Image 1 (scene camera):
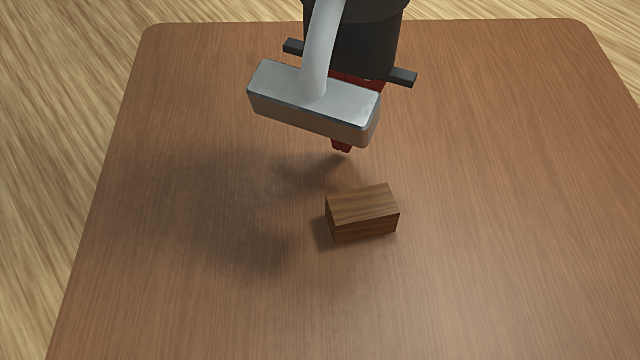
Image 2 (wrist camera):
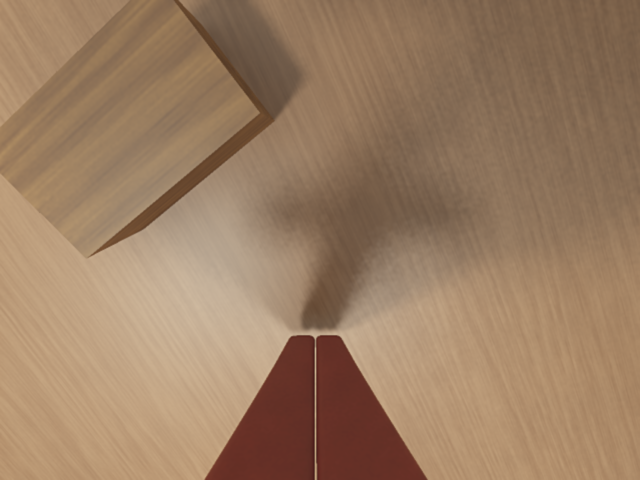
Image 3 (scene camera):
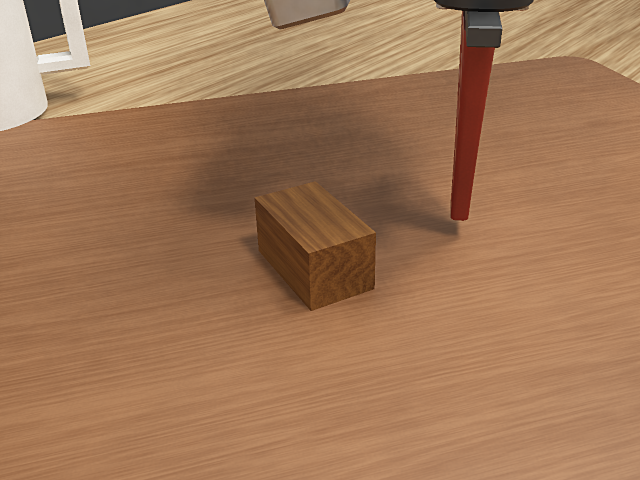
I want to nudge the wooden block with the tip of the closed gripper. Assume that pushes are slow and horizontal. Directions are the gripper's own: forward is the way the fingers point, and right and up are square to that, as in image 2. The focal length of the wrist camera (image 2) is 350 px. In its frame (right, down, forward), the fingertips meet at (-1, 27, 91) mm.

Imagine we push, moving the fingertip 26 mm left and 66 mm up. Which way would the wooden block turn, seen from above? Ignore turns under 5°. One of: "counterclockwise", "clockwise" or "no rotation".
counterclockwise

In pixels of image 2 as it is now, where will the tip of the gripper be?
(188, 65)

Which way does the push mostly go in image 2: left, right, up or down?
up

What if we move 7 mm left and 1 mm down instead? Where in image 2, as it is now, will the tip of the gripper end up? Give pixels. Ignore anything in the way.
(287, 349)

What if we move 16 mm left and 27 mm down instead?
(259, 429)
